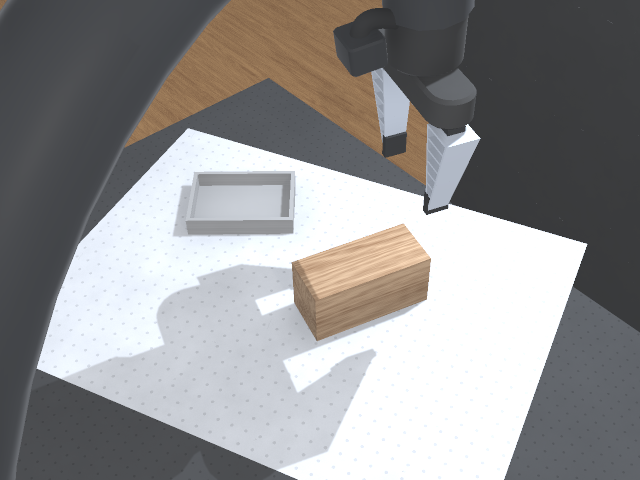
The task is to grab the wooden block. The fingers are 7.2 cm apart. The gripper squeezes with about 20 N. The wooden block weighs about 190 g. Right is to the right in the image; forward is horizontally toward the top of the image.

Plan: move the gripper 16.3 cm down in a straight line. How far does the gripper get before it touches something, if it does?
About 12.9 cm
